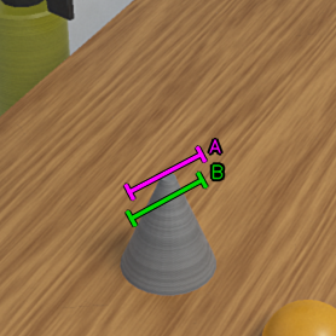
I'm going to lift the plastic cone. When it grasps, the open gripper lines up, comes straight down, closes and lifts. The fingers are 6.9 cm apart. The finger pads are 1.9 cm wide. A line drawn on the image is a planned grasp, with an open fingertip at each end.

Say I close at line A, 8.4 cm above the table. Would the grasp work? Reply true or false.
false
